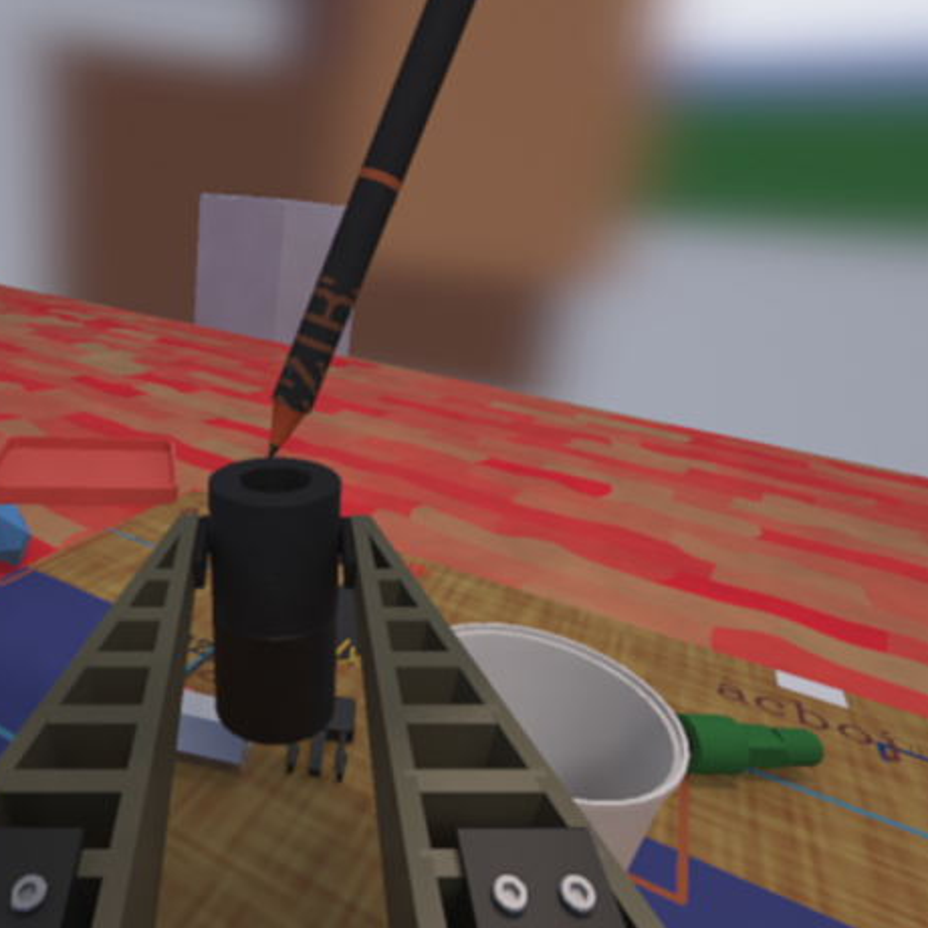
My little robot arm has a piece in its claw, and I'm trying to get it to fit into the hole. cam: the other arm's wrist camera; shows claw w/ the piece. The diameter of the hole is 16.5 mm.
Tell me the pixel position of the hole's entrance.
[274, 478]
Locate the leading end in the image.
[270, 457]
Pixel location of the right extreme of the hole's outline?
[310, 478]
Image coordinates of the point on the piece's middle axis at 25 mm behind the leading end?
[312, 351]
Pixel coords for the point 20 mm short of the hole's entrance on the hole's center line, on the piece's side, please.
[274, 392]
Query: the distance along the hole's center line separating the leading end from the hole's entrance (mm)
5.7
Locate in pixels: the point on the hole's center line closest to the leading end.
[274, 454]
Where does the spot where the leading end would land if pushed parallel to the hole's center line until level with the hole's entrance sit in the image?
[270, 481]
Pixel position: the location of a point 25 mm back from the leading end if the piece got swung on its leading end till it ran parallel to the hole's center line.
[269, 345]
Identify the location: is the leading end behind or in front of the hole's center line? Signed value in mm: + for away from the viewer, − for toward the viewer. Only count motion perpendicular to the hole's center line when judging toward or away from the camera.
-1.7
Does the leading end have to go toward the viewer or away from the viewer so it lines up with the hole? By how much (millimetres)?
1.7 mm away
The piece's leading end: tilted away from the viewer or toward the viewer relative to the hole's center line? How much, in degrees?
8 degrees toward
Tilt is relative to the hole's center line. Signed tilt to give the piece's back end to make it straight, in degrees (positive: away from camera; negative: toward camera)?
-8°
